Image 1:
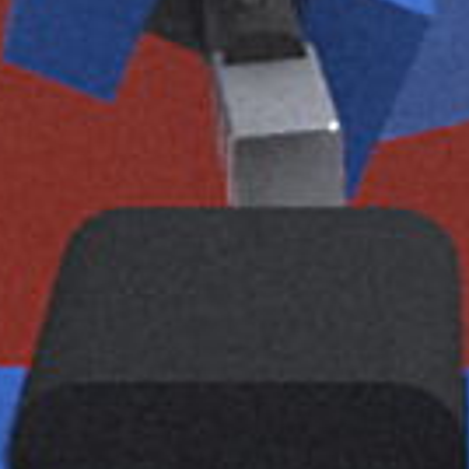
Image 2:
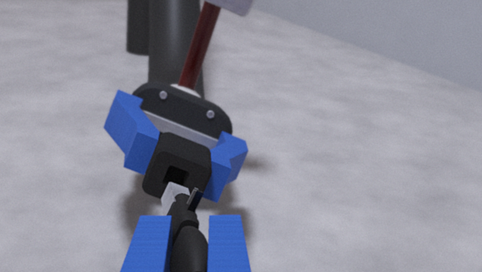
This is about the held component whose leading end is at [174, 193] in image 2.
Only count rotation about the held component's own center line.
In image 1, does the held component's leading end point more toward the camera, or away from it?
toward
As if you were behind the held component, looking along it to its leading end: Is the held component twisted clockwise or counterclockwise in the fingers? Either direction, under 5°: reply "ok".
clockwise
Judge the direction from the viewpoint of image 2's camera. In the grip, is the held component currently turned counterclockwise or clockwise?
clockwise
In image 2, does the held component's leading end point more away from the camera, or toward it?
away
